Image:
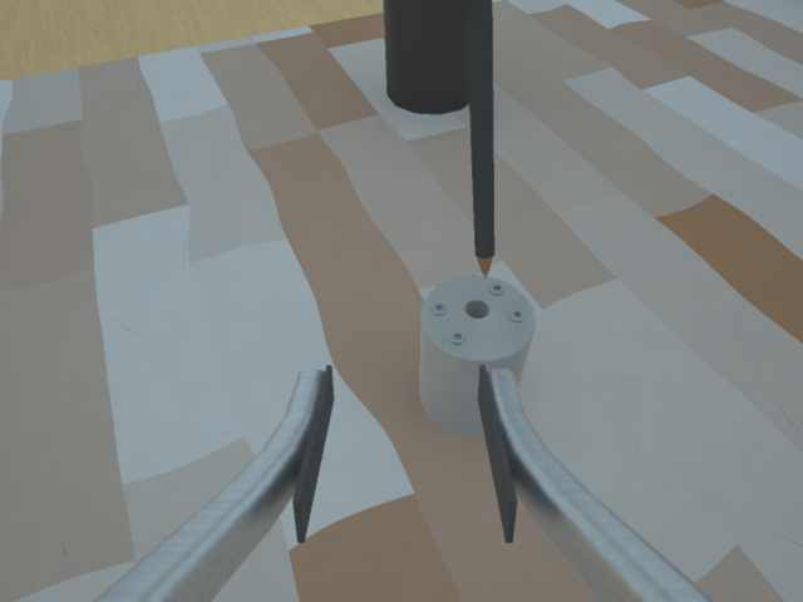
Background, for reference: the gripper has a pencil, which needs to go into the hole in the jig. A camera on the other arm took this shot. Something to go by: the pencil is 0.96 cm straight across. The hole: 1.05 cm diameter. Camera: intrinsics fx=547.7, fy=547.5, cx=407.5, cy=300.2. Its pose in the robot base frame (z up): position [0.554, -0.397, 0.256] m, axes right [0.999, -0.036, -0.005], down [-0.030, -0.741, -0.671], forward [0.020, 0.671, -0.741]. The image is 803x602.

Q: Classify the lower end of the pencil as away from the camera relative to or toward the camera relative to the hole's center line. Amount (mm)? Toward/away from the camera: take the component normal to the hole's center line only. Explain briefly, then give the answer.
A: Lower end at (485,279), hole at (477,309)
Gap along the axis ≈ 1.5 mm
Pushed straight in, it lands at (485,281)
Its miss has a component of 28.5 px away from the camera
Scale that way ≈ 1.68 px/mm
Offset = 28.5 / 1.68 = 17.0 mm
So: away, 17.0 mm
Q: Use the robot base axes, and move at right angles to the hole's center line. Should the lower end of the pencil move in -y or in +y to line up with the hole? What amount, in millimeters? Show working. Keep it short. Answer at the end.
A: Move right ≈ -1.8 mm, along [0.97, -0.22, 0.00]
Move away from the camera ≈ -17.0 mm, along [0.22, 0.97, 0.00]
y: -1.8 × -0.22 + -17.0 × 0.97 = -16.1 mm
So: -y, 16.1 mm
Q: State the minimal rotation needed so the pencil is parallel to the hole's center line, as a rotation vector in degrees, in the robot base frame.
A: [8, 6, 0]
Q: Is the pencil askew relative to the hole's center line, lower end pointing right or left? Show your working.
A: Lower end at (485,279)
50 mm back along its center line: (483,177)
If it were straight, that would be at (498,185)
The difference has a component of 16.8 px left
At about 2.65 px/mm, that's 16.8 / 2.65 = 6.3 mm
Its top leans asin(6.3 / 50) = 7° that way, so its lower end points right
So: right
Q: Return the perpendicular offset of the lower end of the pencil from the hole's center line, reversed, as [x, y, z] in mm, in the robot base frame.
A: [-5.5, -16.2, 0.0]
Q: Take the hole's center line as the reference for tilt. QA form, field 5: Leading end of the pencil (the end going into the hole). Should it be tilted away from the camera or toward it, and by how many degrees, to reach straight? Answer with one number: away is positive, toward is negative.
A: 6°
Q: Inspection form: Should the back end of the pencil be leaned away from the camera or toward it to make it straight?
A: The back end should be leaned 6° toward the camera.
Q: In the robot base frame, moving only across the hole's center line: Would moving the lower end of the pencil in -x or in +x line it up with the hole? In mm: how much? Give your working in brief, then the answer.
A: Move right ≈ -1.8 mm, along [0.97, -0.22, 0.00]
Move away from the camera ≈ -17.0 mm, along [0.22, 0.97, 0.00]
x: -1.8 × 0.97 + -17.0 × 0.22 = -5.5 mm
So: -x, 5.5 mm
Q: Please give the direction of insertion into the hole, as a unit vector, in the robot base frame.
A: [0.00, 0.00, -1.00]
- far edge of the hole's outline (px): (478,300)
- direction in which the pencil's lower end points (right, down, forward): [0.11, 0.76, 0.64]
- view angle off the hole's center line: 42°
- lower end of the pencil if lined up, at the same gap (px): (477,306)
